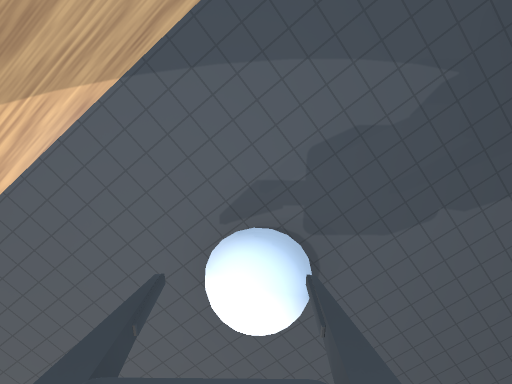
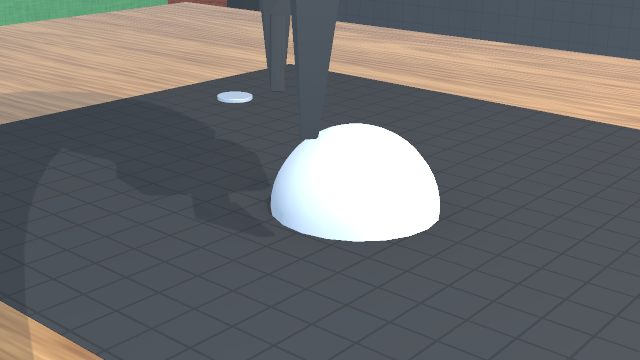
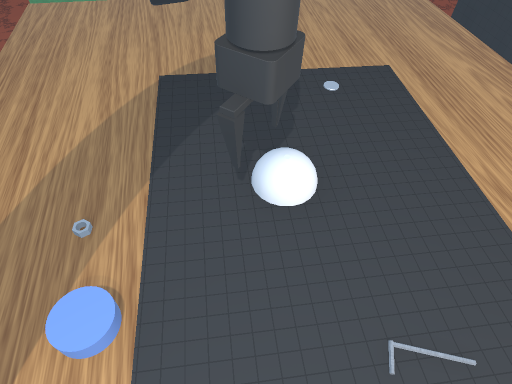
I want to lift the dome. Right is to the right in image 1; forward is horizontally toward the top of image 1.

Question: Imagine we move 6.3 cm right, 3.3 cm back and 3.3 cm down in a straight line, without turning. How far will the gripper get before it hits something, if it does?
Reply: About 3.4 cm
